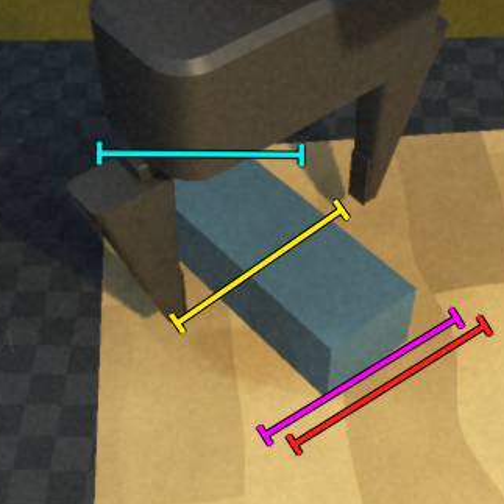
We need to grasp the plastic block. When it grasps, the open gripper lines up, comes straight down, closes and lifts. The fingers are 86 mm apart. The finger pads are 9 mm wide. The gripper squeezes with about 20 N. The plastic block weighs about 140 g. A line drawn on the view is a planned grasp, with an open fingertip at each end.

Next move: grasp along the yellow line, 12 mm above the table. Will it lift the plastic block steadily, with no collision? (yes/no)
yes
